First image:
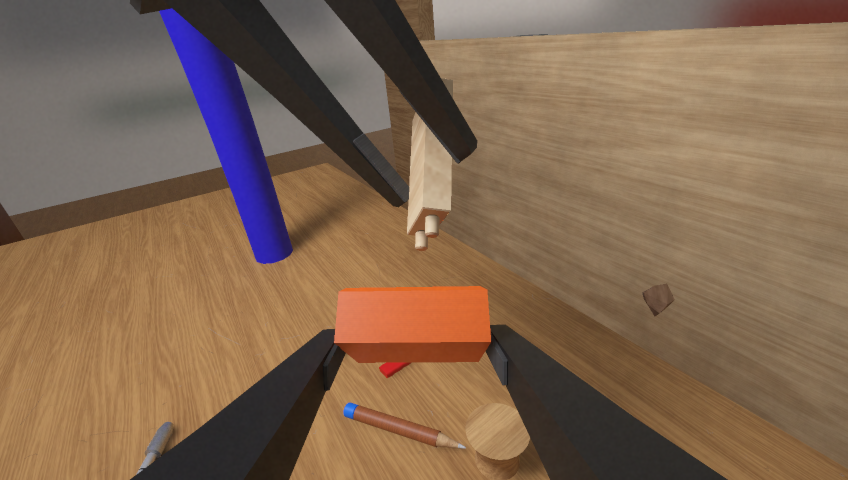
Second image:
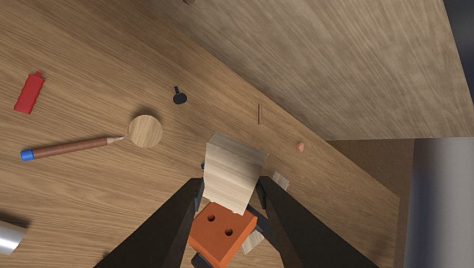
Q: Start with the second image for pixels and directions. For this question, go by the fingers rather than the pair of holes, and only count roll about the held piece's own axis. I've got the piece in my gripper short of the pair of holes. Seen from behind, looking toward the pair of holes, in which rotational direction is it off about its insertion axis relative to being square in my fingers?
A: Clockwise

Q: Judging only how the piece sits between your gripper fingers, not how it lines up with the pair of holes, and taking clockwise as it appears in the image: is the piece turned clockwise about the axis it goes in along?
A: Yes

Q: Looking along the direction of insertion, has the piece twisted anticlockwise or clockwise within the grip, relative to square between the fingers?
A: clockwise

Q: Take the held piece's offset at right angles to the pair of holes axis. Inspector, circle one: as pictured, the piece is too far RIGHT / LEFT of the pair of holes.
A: Right

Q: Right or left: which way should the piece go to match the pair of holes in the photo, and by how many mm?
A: Left, 3.0 mm

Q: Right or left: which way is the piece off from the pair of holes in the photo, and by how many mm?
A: Right, 3.0 mm

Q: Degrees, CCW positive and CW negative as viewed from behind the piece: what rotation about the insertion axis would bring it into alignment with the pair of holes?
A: -14°

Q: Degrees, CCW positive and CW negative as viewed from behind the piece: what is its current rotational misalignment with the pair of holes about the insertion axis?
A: 14°

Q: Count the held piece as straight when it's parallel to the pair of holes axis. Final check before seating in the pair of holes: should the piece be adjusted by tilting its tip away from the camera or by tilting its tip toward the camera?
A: It should be adjusted by tilting its tip 3° toward the camera.

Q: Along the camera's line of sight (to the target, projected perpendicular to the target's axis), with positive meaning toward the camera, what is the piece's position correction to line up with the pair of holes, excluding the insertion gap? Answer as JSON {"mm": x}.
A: {"mm": 3.6}

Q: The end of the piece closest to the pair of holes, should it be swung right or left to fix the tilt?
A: It should be swung right.
